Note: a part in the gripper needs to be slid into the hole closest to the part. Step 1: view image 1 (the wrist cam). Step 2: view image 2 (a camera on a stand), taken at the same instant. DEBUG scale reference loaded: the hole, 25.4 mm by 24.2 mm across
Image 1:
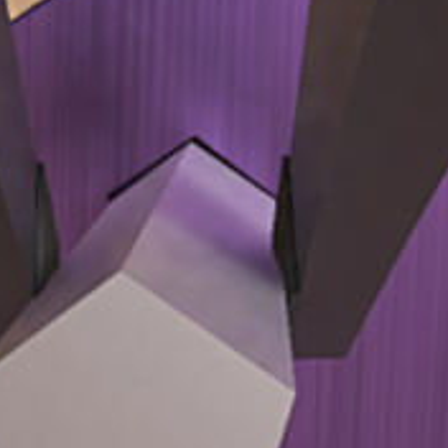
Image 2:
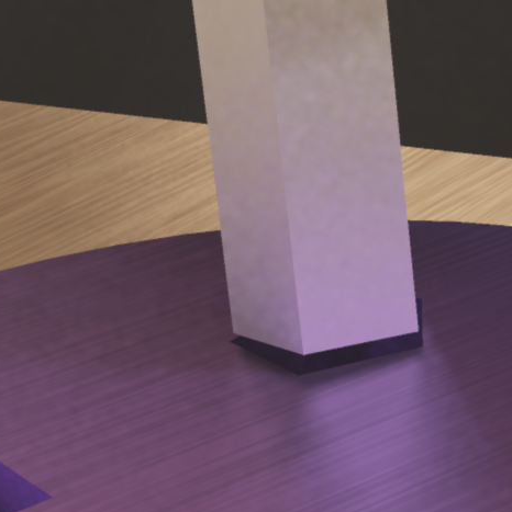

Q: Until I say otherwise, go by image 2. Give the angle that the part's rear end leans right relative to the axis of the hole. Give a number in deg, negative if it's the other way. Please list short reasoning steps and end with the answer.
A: Leading end at (334, 322)
30 mm back along its center line: (308, 86)
If it were straight, that would be at (303, 92)
The difference has a component of 5.5 px right
At about 8.37 px/mm, that's 5.5 / 8.37 = 0.7 mm
Its rear end leans asin(0.7 / 30) = 1° that way, so its leading end points left
Final answer: 1

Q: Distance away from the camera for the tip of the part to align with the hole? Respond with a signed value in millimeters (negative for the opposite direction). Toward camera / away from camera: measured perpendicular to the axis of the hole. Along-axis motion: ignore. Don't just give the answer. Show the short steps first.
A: Image 2: leading end at (334, 322), hole at (336, 330)
Image 1: leading end at (192, 227), hole at (191, 224)
Let g be the gap along the axis, d the offset away from image 2's camera, and s the offset to the right in image 2
s ≈ -0.1 mm
In image 2 it looks 1.1 mm out along the axis: 0.92 g + 0.38 d = 1.1
In image 1 it looks 0.1 mm across the axis (right is positive): -0.77 d + 0.64 s = 0.1
Solving: g = 1.3 mm, d = -0.2 mm
Final answer: 0.2

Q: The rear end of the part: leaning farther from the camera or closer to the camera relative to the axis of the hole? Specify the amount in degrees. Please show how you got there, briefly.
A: Leading end at (334, 322)
30 mm back along its center line: (308, 86)
If it were straight, that would be at (303, 92)
The difference has a component of 6.7 px farther from the camera
At about 2.31 px/mm, that's 6.7 / 2.31 = 2.9 mm
Its rear end leans asin(2.9 / 30) = 6° that way, so its leading end points closer to the camera
Final answer: farther, 6 degrees

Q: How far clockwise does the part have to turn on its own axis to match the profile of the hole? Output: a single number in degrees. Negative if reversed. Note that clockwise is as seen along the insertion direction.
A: 3

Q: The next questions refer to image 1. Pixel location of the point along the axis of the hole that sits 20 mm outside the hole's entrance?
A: (195, 256)

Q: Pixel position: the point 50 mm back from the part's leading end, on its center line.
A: (173, 291)

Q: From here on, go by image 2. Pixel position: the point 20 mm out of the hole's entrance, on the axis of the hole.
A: (316, 180)

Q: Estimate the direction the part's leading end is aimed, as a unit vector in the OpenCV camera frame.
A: [0.08, 0.96, 0.28]

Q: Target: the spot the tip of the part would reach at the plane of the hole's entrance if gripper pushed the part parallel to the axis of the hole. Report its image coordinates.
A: (335, 331)

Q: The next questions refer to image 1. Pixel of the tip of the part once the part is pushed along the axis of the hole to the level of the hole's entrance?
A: (192, 226)
